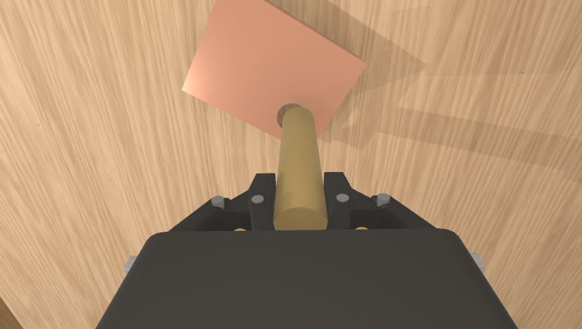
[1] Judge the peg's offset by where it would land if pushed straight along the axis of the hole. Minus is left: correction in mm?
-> -4.5 mm
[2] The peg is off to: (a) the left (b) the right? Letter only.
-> b
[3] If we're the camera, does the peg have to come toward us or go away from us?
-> away from us
